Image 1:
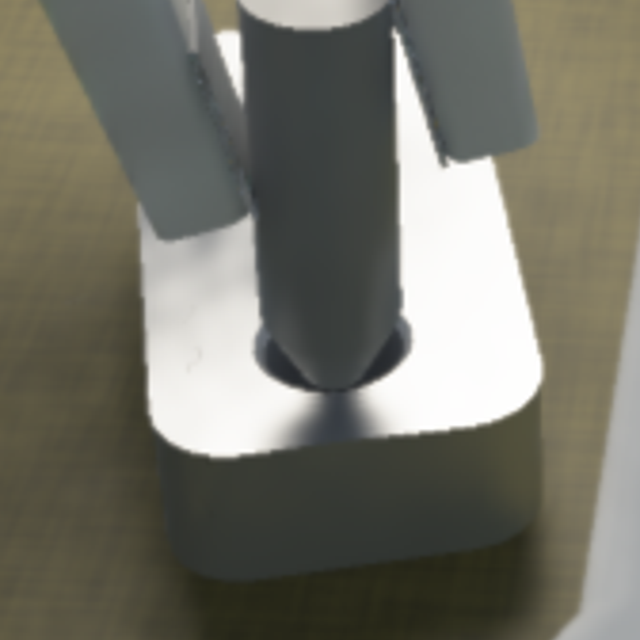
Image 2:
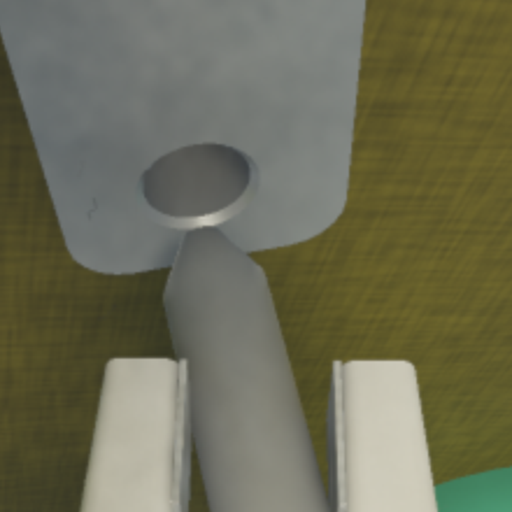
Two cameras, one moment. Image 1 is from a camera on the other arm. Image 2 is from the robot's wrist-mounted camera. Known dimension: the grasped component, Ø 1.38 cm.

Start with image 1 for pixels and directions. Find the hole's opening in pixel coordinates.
(333, 342)
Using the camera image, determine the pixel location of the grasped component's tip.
(335, 371)
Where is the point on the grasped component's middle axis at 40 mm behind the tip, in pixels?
(317, 39)
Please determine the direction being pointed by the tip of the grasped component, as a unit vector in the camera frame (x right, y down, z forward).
[-0.10, 0.81, 0.58]
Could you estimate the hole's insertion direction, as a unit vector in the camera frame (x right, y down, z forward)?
[-0.08, 0.82, 0.57]
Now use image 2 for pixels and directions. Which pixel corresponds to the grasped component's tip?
(202, 239)
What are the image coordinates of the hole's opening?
(198, 188)
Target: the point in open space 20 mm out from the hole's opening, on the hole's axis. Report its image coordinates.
(227, 317)
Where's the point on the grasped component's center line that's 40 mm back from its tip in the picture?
(270, 511)
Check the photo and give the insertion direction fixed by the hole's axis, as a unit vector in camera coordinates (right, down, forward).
[-0.20, -0.88, 0.44]
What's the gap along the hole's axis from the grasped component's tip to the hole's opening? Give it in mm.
2.3 mm
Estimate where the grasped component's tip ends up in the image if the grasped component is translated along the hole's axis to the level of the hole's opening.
(199, 225)
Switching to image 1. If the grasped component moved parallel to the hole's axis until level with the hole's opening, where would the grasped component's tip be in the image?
(336, 388)
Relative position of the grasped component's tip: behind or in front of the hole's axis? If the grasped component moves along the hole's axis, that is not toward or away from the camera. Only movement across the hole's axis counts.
in front
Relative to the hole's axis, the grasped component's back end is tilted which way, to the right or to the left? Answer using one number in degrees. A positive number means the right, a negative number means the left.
1
